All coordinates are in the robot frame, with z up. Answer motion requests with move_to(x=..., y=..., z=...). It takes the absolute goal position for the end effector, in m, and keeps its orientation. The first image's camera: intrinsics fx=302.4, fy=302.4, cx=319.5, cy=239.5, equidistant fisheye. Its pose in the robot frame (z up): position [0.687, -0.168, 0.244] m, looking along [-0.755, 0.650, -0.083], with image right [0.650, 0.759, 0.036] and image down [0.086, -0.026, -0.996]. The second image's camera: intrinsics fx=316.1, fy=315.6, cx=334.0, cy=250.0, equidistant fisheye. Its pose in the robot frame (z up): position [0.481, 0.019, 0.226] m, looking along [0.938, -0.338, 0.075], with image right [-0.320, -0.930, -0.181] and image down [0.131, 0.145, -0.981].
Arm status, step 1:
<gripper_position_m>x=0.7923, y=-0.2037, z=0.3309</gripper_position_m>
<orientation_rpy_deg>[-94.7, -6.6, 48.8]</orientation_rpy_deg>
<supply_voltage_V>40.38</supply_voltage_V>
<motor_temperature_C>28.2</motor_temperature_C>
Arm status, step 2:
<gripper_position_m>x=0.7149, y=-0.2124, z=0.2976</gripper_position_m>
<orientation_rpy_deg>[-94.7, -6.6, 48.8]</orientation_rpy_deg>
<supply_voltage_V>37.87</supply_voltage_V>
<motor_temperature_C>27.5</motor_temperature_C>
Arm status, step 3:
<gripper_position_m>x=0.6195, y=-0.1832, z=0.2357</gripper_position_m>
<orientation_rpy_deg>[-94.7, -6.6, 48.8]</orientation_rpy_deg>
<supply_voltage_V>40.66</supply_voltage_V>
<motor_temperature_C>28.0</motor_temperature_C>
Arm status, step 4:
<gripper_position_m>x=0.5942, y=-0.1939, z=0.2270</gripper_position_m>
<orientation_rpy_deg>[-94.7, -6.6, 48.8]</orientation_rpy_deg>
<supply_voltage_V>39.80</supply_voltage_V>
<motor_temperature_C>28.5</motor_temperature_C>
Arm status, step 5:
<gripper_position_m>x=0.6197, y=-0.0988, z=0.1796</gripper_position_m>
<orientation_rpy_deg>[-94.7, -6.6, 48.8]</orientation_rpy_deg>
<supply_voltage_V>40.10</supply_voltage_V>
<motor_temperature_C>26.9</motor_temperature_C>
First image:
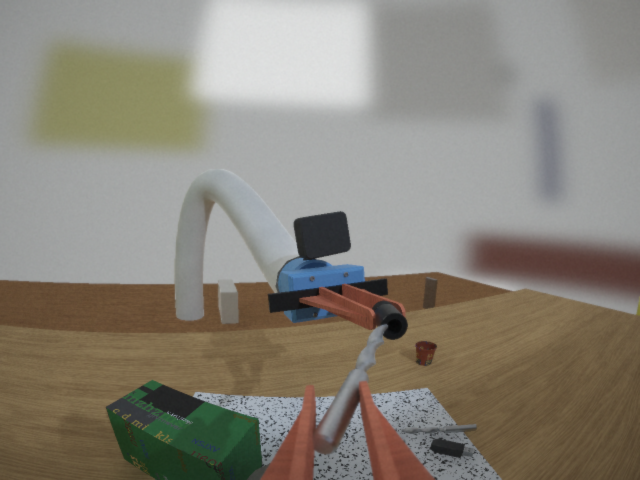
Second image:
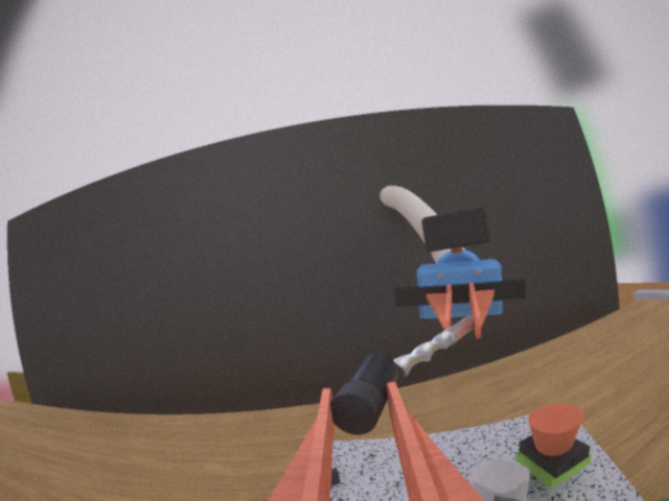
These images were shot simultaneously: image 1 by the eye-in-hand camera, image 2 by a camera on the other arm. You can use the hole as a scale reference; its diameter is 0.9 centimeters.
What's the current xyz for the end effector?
x=0.6197, y=-0.0988, z=0.1796
